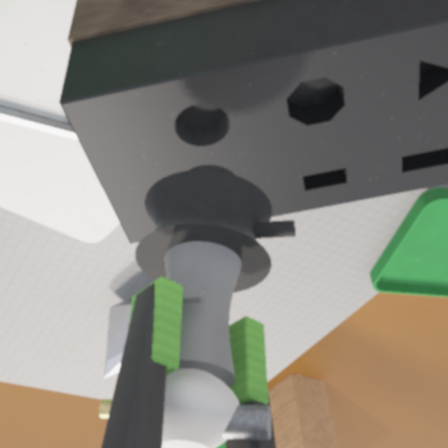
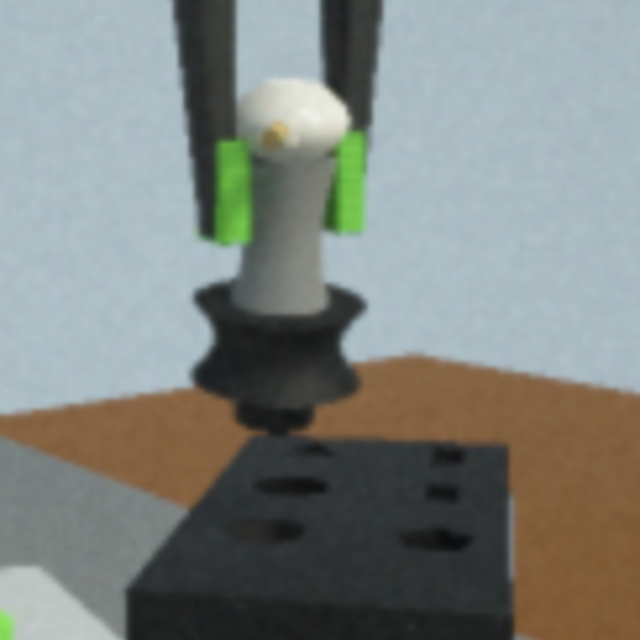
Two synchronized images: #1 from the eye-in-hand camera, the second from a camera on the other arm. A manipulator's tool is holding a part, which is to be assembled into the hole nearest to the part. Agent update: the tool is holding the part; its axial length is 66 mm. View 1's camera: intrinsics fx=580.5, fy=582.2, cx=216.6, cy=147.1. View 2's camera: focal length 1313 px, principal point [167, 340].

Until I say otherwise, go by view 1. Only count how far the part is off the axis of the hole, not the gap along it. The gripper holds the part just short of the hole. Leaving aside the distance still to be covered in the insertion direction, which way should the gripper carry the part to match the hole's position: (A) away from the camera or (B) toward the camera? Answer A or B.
B
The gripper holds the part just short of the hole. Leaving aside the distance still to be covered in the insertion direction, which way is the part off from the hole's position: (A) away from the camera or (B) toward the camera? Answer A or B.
A
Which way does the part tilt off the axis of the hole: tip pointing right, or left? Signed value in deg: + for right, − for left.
8.2
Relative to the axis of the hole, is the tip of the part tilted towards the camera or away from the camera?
towards
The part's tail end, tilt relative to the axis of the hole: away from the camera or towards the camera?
away
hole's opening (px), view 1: [202, 125]
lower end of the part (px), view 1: [210, 182]
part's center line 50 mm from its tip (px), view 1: [192, 367]
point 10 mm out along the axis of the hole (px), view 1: [203, 148]
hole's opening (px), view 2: [265, 530]
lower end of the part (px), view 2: [273, 419]
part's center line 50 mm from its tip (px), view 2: [286, 168]
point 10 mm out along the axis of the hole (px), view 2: [264, 481]
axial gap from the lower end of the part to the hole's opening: 22 mm
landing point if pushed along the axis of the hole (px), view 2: [273, 529]
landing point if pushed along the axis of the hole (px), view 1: [206, 129]
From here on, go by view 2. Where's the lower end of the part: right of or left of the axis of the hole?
right
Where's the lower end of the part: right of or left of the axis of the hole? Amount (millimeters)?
right, 2 mm
